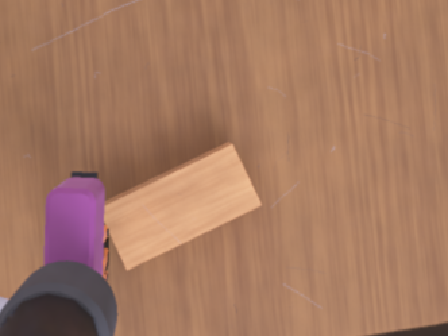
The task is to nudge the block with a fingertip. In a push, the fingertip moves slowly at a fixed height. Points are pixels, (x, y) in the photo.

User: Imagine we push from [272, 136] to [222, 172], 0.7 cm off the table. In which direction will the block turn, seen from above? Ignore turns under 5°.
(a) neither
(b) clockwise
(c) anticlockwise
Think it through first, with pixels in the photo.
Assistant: In the photo, it goes mostly left.
The center of mass is at [179, 203].
The push's line passes through the center of mass.
Pushing left, through the center of mass, slides it with almost no turn.
Answer: a
